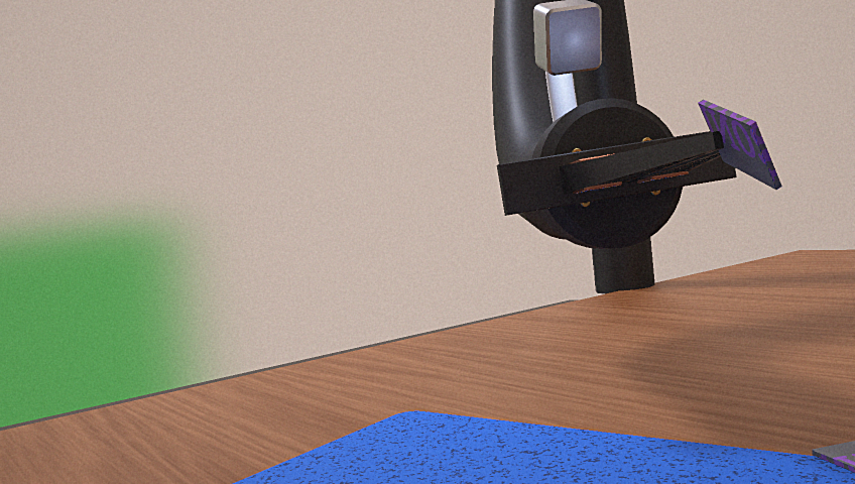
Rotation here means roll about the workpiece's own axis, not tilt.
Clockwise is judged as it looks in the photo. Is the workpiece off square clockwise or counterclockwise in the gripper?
Counterclockwise
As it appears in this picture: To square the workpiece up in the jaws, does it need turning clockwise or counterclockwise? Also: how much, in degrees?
Clockwise, 25°
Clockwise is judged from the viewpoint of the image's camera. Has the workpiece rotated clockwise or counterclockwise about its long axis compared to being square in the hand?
Counterclockwise
